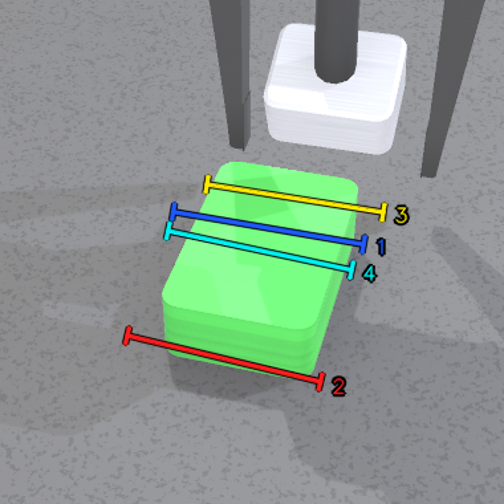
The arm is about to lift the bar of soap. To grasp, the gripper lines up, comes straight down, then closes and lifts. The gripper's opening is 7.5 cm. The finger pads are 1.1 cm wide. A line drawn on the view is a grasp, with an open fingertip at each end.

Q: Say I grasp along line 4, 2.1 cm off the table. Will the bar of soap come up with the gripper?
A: Yes
